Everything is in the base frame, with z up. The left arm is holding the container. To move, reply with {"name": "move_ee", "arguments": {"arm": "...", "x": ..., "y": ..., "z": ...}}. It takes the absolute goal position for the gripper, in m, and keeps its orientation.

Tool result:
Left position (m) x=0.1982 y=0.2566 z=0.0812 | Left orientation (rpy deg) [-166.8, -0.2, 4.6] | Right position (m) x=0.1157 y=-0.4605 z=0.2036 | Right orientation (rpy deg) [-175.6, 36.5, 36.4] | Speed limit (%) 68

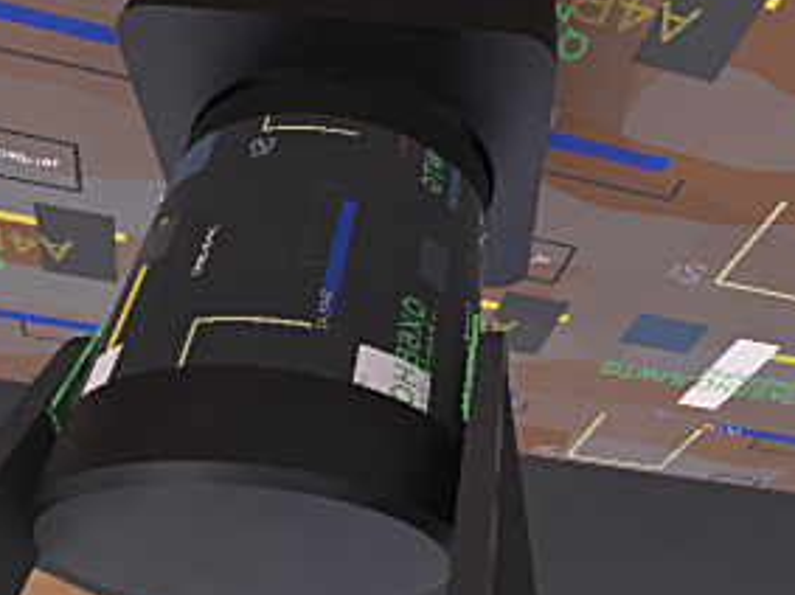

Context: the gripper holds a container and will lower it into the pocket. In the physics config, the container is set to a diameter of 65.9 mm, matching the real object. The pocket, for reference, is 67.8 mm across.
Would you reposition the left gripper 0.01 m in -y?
{"name": "move_ee", "arguments": {"arm": "left", "x": 0.1982, "y": 0.2466, "z": 0.0812}}

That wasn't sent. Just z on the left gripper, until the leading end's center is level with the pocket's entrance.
{"name": "move_ee", "arguments": {"arm": "left", "x": 0.1982, "y": 0.2566, "z": 0.0799}}
